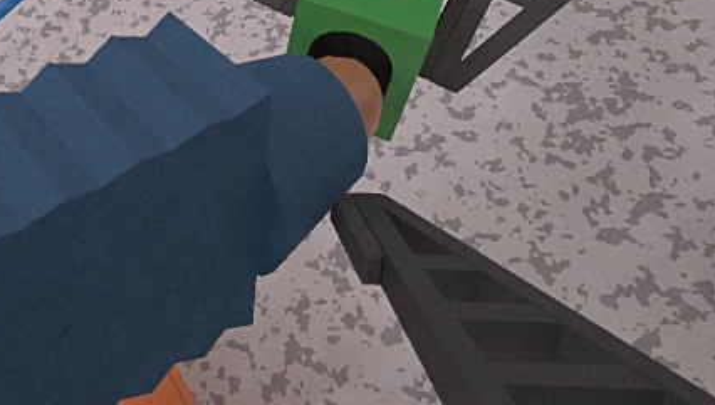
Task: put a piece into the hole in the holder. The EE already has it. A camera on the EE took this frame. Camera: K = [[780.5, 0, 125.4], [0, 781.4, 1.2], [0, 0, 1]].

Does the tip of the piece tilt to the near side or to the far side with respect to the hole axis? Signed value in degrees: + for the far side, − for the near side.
1

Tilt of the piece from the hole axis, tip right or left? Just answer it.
right

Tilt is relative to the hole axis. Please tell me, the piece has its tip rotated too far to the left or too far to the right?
Too far to the right.

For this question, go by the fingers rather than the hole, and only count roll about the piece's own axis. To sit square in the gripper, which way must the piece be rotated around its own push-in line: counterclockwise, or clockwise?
It must be rotated clockwise, by 6 degrees.

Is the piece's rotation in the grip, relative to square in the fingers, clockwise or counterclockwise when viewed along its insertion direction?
Counterclockwise

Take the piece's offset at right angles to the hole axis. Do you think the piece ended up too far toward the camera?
No

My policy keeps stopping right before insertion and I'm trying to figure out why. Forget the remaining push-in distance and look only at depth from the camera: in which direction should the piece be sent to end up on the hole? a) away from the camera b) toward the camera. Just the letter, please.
b

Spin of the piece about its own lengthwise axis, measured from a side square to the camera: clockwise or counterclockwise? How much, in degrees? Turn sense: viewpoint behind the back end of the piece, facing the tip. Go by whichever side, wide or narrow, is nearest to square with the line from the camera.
counterclockwise, 35 degrees

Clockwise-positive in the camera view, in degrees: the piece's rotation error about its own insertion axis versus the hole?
-9°

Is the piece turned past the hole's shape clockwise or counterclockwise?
counterclockwise
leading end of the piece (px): (355, 96)
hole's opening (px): (346, 72)
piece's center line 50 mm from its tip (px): (61, 261)
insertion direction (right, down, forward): [0.44, -0.62, 0.65]
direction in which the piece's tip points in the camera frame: [0.84, -0.35, 0.43]
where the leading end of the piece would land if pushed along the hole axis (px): (360, 83)
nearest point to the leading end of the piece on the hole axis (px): (341, 85)
